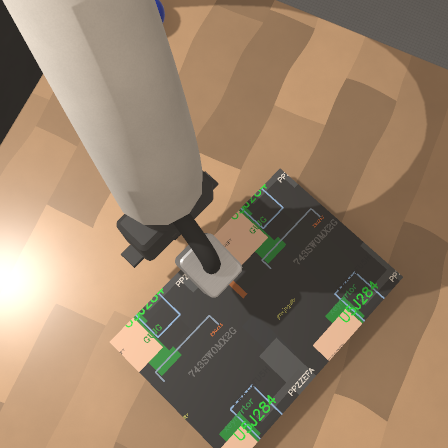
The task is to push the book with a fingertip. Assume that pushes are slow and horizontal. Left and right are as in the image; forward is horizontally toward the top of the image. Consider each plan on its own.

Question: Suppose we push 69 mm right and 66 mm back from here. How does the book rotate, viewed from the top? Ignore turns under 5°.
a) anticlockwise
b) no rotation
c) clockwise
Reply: b

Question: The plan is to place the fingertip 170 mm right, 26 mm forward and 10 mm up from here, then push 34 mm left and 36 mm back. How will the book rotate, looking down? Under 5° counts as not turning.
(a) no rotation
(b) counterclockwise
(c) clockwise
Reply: a

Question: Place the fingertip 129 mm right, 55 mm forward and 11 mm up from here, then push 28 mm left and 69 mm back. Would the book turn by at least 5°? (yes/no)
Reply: no

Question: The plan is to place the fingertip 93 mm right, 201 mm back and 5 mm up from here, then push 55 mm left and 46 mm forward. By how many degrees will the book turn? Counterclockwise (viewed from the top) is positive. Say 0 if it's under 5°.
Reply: -16

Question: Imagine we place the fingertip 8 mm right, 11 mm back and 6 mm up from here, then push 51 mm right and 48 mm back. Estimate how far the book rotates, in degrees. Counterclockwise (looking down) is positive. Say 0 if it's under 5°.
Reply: 0

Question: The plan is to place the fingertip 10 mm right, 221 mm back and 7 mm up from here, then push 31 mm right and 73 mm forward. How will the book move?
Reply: It slides along with almost no turn.

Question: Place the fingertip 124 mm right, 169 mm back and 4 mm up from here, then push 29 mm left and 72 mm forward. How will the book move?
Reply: It slides along with almost no turn.

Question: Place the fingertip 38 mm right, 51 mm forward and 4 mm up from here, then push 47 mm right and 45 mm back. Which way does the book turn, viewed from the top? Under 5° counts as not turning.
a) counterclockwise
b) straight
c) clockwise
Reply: c

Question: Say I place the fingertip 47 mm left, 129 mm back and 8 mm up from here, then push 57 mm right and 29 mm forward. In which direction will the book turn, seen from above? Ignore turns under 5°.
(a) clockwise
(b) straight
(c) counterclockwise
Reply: b
